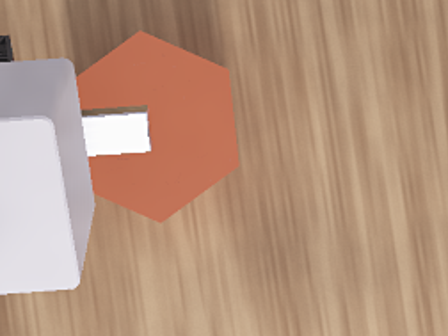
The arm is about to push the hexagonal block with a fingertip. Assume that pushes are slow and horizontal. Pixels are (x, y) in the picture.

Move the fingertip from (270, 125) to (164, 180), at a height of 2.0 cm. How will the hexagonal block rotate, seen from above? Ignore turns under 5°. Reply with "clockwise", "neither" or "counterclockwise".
clockwise
